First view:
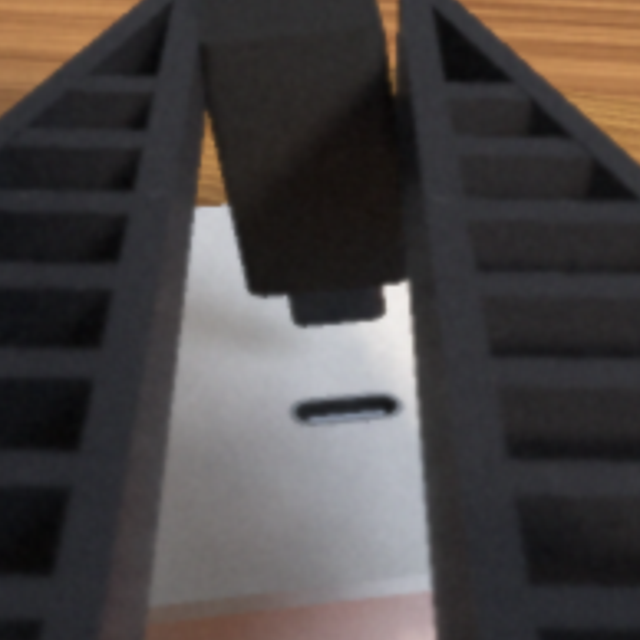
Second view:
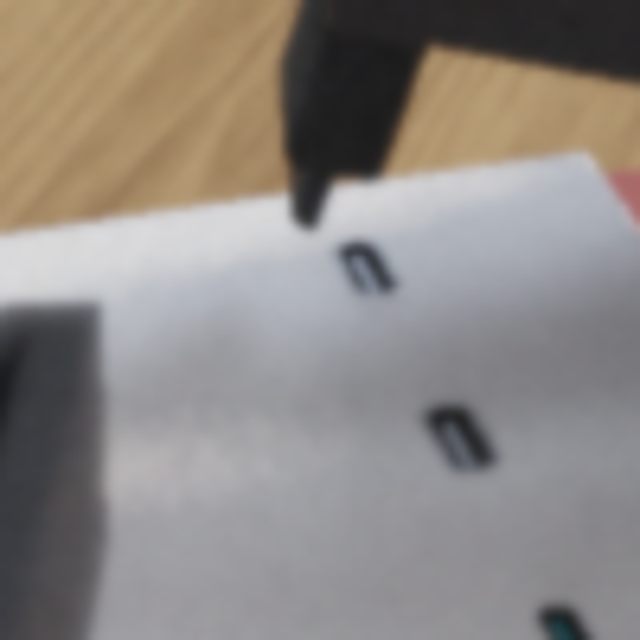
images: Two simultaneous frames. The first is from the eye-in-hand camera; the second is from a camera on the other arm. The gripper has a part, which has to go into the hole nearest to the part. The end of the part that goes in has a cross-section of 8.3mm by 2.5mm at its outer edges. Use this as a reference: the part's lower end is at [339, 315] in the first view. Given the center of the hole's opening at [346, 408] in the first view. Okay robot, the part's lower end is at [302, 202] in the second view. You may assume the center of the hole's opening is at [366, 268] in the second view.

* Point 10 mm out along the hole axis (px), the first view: [348, 307]
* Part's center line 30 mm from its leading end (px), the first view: [293, 49]
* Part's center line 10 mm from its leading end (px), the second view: [338, 96]
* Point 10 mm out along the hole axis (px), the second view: [363, 153]
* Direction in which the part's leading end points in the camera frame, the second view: [-0.29, 0.74, 0.61]
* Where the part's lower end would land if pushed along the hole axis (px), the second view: [305, 275]
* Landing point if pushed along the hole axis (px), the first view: [338, 378]
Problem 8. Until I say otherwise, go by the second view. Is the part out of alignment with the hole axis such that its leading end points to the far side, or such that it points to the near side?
Far side
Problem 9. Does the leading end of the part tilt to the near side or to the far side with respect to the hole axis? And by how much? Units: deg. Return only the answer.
Far side, 7°
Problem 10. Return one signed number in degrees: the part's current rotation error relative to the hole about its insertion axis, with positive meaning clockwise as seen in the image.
11
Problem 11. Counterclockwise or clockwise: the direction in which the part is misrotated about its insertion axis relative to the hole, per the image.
clockwise
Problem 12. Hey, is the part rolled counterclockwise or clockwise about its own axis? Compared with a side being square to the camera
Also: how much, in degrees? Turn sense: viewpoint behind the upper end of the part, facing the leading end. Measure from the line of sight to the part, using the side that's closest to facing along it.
Hard to tell from this view: somewhere between 6° clockwise and 22° counterclockwise. A closer look or another angle would help.
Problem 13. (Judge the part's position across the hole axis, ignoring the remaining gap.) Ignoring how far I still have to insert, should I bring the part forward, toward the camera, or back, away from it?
I should bring it back.
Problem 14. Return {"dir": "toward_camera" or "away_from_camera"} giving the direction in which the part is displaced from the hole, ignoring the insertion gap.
{"dir": "toward_camera"}
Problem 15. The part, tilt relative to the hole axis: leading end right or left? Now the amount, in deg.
Left, 18°
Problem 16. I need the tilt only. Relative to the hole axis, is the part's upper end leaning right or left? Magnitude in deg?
Right, 18°
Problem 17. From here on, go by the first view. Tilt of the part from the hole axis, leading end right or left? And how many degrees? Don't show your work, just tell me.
Right, 7°
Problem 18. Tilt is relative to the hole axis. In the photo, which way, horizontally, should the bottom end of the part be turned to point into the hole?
Left
